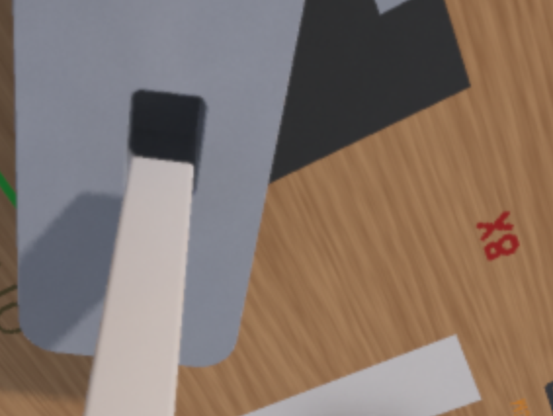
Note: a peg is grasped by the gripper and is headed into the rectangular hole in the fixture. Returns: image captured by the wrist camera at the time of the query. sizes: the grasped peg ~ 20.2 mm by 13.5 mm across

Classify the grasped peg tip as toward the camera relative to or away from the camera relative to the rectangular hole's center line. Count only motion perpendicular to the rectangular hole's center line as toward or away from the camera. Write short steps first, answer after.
Tip at [158, 202], rectangular hole at [163, 146]
Gap along the axis ≈ 11.7 mm
Pushed straight in, it lands at [160, 176]
Its miss has a component of 29.9 px away from the camera
Scale that way ≈ 4.27 px/mm
Offset = 29.9 / 4.27 = 7.0 mm
Answer: away
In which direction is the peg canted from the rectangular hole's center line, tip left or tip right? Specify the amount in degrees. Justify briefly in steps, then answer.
Tip at [158, 202]
50 mm back along its center line: [140, 337]
If it were straight, that would be at [146, 341]
The difference has a component of 6.3 px left
At about 5.54 px/mm, that's 6.3 / 5.54 = 1.1 mm
Its rear end leans asin(1.1 / 50) = 1° that way, so its tip points right
Answer: 1° right
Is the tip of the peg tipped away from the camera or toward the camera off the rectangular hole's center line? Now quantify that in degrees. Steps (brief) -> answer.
If it were straight, the peg would be seen about 29° from end-on
It's seen about 28° from end-on
Its rear end leans 29 - 28 = 1° toward the camera, so its tip points away from the camera
Answer: 1° away
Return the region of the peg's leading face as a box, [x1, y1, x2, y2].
[129, 159, 188, 242]
